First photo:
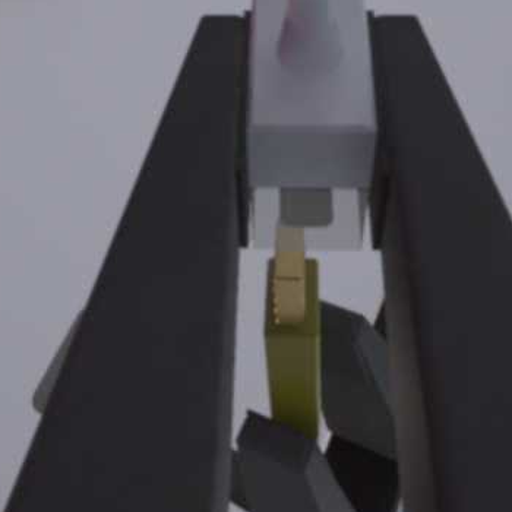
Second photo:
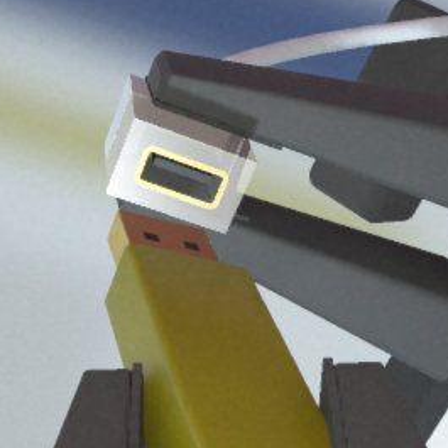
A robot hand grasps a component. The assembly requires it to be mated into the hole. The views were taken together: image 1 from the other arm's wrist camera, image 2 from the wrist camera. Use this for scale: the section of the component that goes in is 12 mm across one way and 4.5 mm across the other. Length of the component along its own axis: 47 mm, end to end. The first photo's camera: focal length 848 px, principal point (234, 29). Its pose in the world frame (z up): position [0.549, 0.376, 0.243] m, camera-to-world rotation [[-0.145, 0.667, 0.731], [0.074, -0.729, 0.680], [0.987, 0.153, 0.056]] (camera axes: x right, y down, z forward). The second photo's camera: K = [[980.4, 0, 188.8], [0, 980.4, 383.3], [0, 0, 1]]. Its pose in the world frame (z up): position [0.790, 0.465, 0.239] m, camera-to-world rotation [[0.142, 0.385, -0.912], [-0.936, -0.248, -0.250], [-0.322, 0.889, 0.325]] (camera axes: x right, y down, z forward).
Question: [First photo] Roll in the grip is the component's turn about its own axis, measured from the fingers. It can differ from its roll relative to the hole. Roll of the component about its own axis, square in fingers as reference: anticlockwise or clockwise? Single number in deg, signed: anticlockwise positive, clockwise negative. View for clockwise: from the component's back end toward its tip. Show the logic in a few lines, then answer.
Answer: Across its tip, its midline runs from (274, 246) to (303, 247)
Square in the fingers, that would run from (276, 242) to (302, 251)
So it's rolled about 23° clockwise
Answer: -23

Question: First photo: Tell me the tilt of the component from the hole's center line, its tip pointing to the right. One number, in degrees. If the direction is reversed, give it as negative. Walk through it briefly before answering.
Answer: Tip at (289, 247)
30 mm back along its center line: (295, 356)
If it were straight, that would be at (288, 328)
The difference has a component of 7.1 px to the right
At about 5.55 px/mm, that's 7.1 / 5.55 = 1.3 mm
Its back end leans asin(1.3 / 30) = 2° that way, so its tip points to the left
Answer: -2

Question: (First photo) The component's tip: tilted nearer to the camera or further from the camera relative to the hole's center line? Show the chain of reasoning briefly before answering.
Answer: Tip at (289, 247)
30 mm back along its center line: (295, 356)
If it were straight, that would be at (288, 328)
The difference has a component of 28.5 px nearer to the camera
At about 5.42 px/mm, that's 28.5 / 5.42 = 5.3 mm
Its back end leans asin(5.3 / 30) = 10° that way, so its tip points further from the camera
Answer: Further

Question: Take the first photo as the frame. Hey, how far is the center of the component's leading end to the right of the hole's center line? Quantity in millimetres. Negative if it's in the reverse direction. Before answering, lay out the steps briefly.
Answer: Tip at (289, 247), hole at (305, 177)
Gap along the axis ≈ 29.7 mm
Pushed straight in, it lands at (290, 135)
Its miss has a component of 16.4 px to the left
Scale that way ≈ 7.76 px/mm
Offset = 16.4 / 7.76 = 2.1 mm
Answer: -2.1

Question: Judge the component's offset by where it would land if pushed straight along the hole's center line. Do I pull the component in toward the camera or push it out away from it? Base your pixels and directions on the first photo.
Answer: Pull it in toward the camera, 6.5 mm.

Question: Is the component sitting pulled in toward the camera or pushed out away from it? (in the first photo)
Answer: Pushed out away from the camera, 6.5 mm.

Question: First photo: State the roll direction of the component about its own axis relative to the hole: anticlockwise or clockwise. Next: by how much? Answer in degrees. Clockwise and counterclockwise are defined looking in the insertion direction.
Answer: Anticlockwise, 1 degree
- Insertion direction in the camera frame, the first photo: [-0.04, -0.68, -0.73]
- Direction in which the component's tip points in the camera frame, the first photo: [-0.07, -0.80, -0.59]
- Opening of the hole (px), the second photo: (181, 178)
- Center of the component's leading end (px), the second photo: (155, 233)
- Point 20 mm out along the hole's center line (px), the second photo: (192, 231)
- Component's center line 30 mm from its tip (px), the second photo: (213, 378)
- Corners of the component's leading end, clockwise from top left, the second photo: (117, 208), (205, 228), (192, 258), (105, 239)
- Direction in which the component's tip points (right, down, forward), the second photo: [-0.23, -0.61, 0.76]
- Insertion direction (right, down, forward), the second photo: [-0.08, -0.54, 0.83]
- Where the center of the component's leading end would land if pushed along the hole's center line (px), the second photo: (146, 152)
